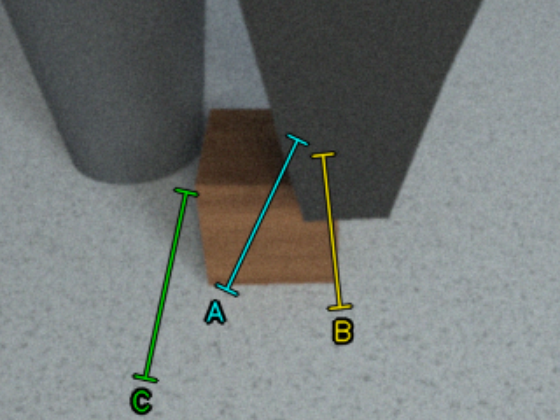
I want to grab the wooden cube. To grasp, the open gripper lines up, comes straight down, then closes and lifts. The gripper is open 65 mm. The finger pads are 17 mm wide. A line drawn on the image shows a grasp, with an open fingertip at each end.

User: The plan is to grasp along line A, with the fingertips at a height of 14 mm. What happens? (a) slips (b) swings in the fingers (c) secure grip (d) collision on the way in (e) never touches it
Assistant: c
